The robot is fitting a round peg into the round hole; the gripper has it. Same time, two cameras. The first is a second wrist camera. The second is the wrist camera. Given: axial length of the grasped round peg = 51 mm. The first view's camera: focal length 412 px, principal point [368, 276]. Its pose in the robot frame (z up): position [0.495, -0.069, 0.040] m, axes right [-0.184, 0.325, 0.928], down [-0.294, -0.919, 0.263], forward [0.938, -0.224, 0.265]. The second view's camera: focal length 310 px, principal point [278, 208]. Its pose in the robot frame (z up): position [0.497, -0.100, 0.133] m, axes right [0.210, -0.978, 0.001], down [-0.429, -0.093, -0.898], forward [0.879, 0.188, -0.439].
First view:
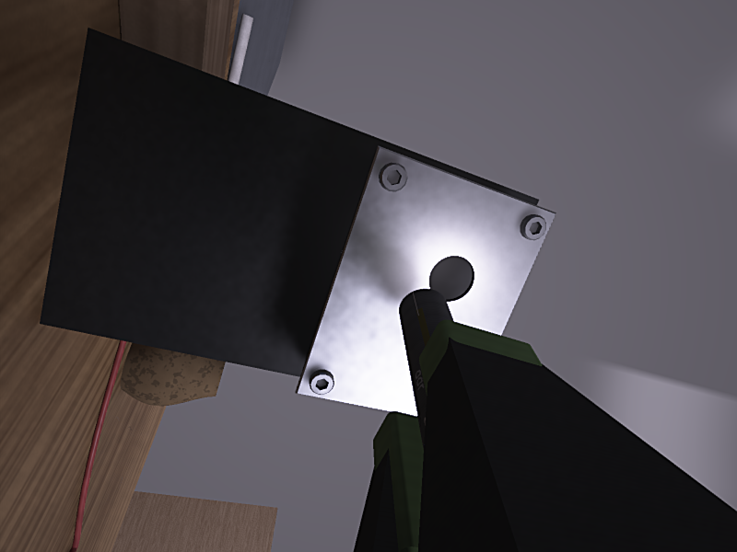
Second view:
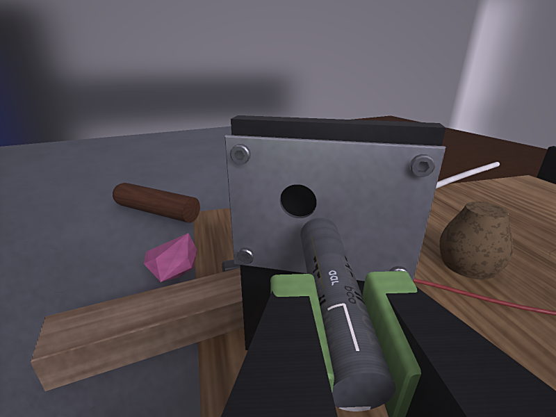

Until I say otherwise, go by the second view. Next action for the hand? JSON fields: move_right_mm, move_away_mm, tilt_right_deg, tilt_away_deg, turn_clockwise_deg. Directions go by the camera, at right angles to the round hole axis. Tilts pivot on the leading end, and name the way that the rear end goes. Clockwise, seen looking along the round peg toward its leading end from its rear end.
{"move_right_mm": -9.4, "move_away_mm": -5.8, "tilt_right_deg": -15, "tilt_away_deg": -1, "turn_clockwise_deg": 0}
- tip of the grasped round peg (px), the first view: [423, 309]
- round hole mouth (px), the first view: [451, 278]
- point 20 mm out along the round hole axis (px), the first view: [486, 306]
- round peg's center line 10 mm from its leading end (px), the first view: [430, 334]
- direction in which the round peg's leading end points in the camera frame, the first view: [-0.04, -0.49, 0.87]
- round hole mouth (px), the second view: [298, 201]
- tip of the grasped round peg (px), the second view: [318, 233]
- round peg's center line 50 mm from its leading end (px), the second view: [360, 385]
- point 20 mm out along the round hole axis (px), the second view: [287, 230]
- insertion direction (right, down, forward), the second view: [0.21, -0.43, 0.88]
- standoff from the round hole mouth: 6.6 mm
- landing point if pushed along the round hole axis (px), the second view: [320, 223]
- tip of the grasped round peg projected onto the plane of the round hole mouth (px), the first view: [415, 299]

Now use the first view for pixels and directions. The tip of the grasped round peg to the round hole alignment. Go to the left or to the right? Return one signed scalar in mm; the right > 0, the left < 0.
9.7

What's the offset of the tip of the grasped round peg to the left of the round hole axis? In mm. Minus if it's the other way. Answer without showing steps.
9.7

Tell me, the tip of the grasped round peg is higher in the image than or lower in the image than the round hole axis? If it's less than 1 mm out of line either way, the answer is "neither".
lower

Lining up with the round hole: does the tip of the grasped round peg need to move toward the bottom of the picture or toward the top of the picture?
up

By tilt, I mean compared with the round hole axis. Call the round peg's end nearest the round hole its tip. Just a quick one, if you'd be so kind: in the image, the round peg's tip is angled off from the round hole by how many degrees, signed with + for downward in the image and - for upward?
-12.3°
